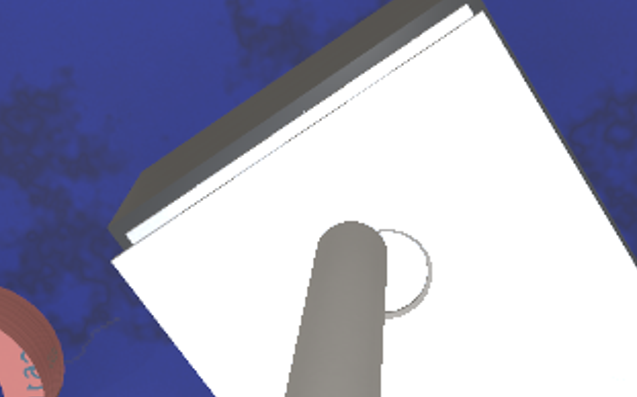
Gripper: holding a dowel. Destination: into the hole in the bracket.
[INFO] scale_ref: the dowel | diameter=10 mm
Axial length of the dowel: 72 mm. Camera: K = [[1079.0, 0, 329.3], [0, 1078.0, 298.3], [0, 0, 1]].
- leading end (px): [351, 254]
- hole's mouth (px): [385, 274]
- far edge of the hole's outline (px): [393, 313]
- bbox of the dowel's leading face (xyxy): [315, 221, 388, 288]
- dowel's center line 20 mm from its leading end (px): [343, 318]
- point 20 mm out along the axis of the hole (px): [397, 321]
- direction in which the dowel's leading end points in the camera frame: [0.07, -0.42, 0.90]
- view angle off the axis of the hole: 18°
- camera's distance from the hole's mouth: 16.3 cm
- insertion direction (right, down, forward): [-0.03, -0.33, 0.94]
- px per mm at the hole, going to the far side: 6.3
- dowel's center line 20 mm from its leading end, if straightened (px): [360, 303]
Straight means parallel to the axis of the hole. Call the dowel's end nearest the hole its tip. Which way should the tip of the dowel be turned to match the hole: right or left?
Left
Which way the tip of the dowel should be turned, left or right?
It should be turned to the left.
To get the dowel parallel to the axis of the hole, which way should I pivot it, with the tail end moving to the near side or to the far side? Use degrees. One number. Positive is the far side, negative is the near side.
-4
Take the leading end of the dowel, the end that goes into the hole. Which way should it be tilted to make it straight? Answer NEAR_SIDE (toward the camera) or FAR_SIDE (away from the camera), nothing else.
FAR_SIDE
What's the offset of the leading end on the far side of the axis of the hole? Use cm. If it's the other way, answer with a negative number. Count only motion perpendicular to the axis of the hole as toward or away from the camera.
-0.82
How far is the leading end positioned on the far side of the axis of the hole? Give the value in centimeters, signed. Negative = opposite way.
-0.82
